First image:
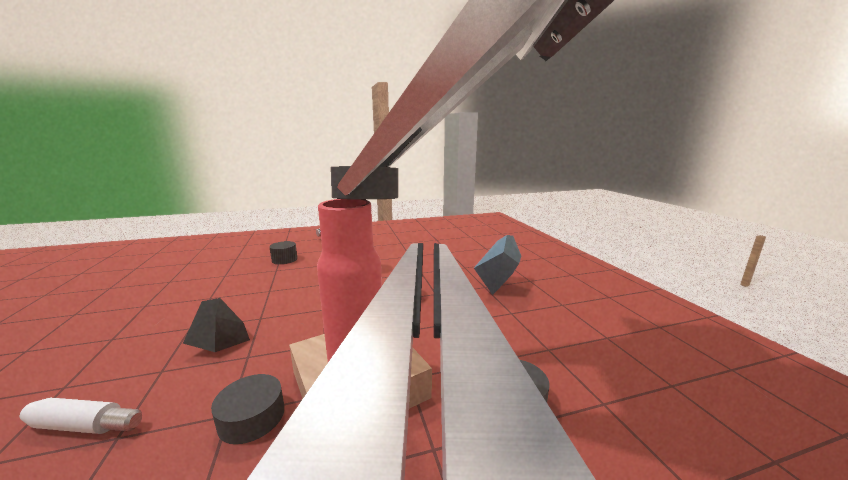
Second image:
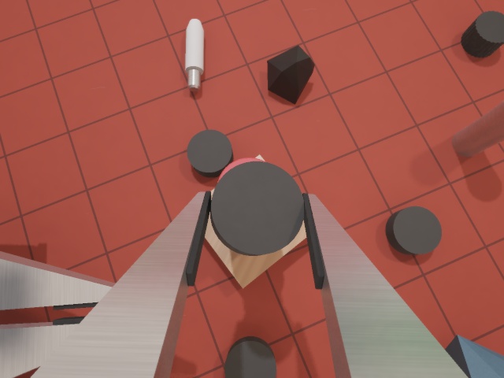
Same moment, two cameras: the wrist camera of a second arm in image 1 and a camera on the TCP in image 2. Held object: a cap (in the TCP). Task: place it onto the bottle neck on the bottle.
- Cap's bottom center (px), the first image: [365, 197]
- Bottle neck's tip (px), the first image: [344, 203]
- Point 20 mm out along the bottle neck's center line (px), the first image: [341, 156]
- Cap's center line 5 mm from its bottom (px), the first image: [365, 186]
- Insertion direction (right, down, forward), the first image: [0.00, 0.95, 0.32]
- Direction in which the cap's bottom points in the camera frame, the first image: [-0.01, 0.99, 0.17]
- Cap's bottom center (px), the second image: [252, 213]
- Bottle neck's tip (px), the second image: [249, 188]
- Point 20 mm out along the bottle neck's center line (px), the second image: [248, 172]
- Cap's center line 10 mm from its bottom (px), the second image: [257, 208]
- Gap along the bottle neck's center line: 2.3 mm
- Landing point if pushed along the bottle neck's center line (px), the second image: [252, 214]
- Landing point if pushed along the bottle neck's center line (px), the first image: [365, 203]
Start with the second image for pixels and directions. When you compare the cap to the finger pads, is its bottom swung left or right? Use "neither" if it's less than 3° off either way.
Left
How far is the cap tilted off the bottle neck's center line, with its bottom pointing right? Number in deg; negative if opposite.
-8.8
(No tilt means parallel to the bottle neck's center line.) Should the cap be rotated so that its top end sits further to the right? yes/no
no
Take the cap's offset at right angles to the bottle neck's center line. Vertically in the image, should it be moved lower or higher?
Higher
